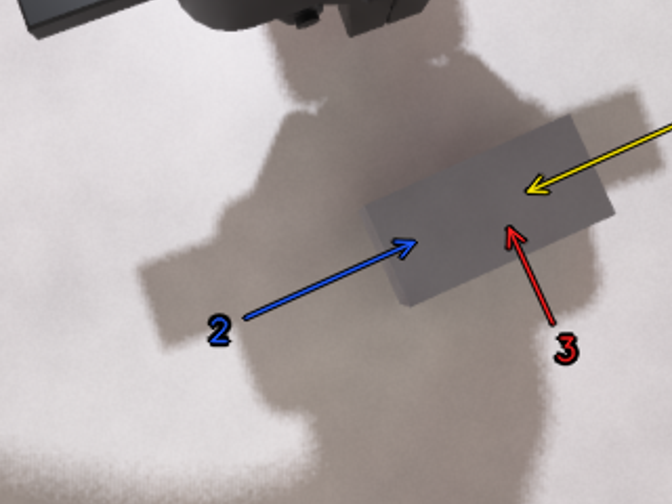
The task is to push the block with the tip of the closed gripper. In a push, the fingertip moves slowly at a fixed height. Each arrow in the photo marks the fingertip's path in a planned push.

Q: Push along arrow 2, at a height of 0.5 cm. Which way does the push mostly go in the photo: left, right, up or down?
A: right

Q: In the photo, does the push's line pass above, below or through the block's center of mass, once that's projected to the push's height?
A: Through it

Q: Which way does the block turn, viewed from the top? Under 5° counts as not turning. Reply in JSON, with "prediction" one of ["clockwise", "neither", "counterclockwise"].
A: {"prediction": "neither"}
